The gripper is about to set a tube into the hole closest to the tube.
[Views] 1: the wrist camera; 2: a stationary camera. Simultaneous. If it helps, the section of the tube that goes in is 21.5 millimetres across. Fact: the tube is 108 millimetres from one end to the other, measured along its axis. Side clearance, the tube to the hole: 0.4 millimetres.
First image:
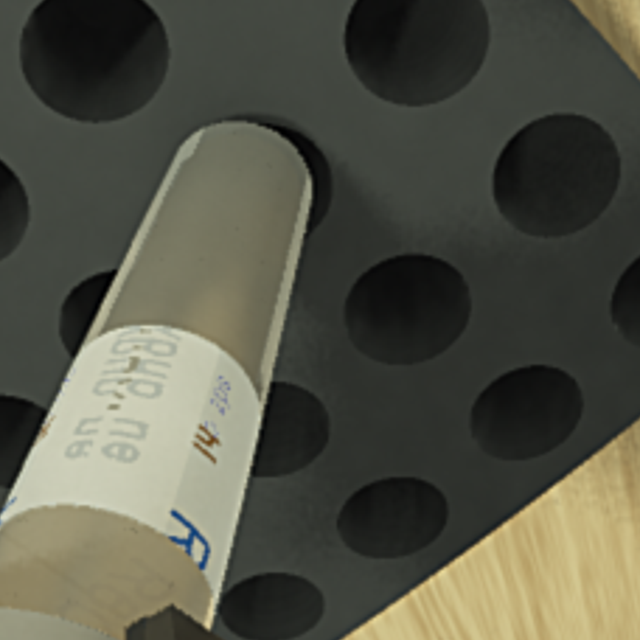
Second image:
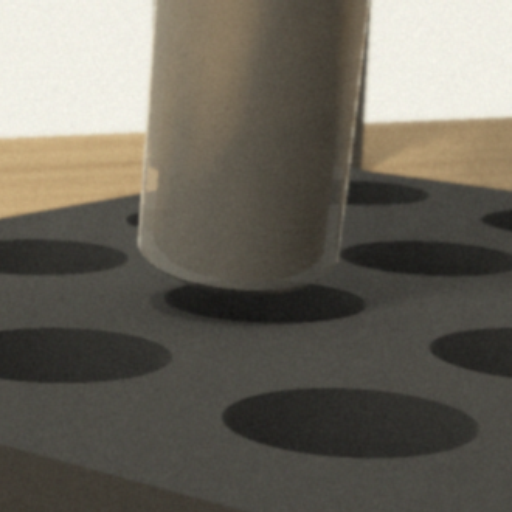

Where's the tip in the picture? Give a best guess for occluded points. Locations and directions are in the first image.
[241, 184]
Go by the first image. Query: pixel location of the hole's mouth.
[262, 189]
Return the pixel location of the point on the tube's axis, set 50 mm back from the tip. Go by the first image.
[169, 386]
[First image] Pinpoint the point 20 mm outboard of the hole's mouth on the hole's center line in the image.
[271, 251]
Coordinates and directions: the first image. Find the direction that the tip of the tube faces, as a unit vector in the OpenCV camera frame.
[0.22, -0.55, 0.81]
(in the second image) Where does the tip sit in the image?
[237, 257]
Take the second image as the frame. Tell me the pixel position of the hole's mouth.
[265, 300]
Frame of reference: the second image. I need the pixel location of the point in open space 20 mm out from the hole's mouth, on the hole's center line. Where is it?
[272, 116]
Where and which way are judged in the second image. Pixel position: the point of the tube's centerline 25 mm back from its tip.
[258, 28]
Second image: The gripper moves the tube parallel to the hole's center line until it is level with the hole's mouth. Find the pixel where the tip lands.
[235, 307]
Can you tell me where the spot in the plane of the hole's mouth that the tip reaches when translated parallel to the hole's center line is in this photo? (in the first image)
[239, 169]
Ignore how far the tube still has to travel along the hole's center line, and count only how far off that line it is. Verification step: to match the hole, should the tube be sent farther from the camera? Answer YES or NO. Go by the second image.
YES
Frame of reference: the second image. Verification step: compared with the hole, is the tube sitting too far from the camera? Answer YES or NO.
NO
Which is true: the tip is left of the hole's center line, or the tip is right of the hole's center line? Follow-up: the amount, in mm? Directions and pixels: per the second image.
Left, 3.2 mm
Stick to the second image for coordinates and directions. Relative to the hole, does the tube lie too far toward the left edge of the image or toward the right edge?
It lies too far toward the left edge.
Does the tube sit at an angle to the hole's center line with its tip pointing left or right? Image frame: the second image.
Left
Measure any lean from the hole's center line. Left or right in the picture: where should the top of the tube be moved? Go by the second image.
Left
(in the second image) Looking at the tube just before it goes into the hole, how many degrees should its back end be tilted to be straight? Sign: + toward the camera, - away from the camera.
-11.5°
